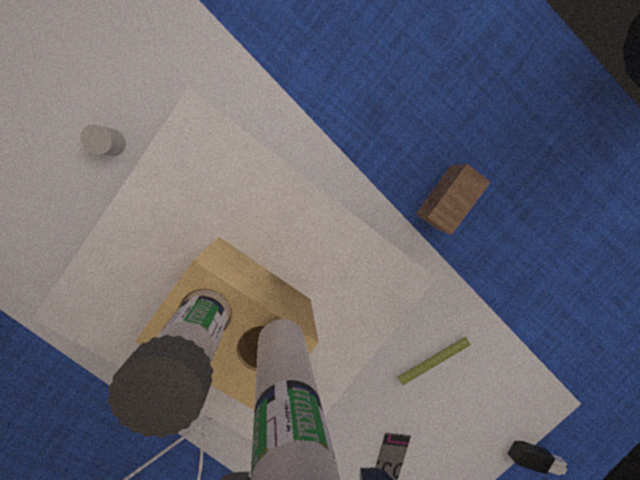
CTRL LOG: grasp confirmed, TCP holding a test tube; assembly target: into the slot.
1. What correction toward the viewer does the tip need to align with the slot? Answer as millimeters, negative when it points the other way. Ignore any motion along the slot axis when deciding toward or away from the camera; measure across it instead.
-5.8
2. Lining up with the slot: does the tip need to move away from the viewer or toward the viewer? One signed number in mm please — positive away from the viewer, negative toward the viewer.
5.8
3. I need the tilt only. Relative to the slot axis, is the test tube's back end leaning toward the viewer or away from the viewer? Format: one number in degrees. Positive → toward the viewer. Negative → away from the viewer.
4
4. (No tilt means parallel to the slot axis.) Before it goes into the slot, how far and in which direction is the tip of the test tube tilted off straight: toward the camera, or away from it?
4° away from the camera
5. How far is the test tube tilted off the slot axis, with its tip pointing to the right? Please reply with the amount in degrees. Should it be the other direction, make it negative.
-3
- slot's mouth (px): [262, 349]
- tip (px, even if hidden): [281, 340]
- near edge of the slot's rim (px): [264, 327]
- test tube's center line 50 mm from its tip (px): [288, 416]
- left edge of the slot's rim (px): [238, 348]
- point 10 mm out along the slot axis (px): [260, 361]
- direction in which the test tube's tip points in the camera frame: [-0.16, -0.14, 0.98]
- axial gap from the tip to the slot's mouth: 1.9 mm
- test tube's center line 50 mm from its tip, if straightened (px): [278, 426]
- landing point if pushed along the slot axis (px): [281, 338]
